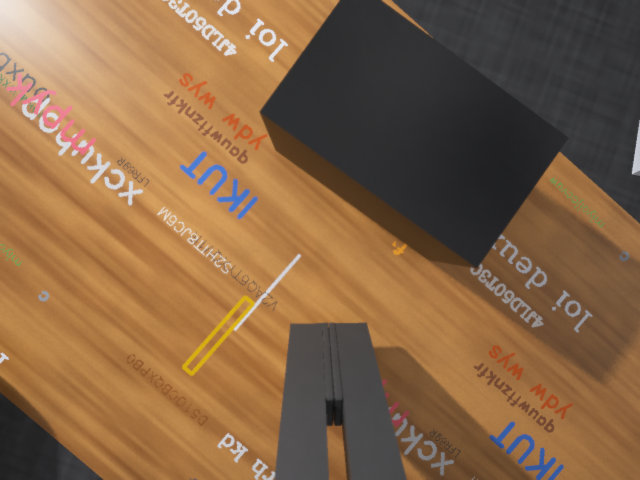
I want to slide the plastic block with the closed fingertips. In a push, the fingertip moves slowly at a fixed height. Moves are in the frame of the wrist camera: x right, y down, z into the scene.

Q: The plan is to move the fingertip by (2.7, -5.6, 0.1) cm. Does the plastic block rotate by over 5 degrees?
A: Yes.
